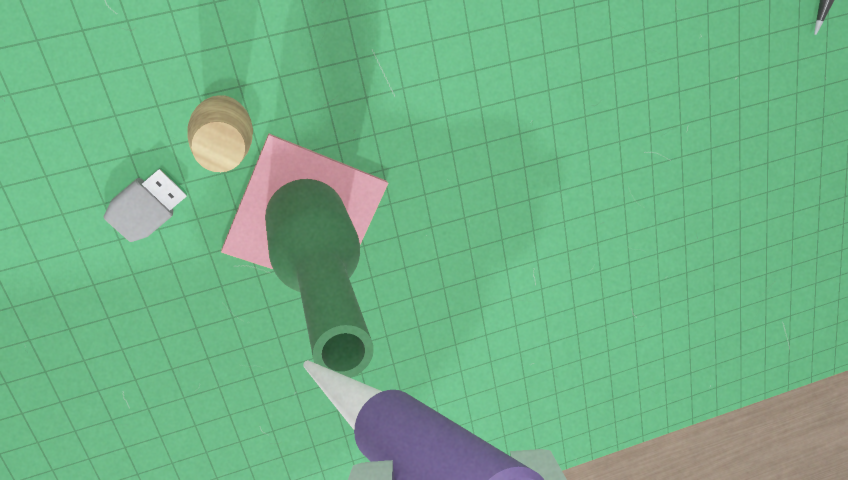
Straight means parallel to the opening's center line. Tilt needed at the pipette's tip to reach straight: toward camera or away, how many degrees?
Toward, 14°
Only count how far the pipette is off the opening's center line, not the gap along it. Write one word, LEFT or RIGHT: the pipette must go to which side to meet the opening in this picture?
RIGHT
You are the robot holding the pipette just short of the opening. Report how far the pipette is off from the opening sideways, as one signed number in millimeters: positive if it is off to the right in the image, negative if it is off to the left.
-9.6 mm
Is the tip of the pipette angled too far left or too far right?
Too far left
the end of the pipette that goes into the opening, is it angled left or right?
left
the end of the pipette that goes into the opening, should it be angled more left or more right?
right
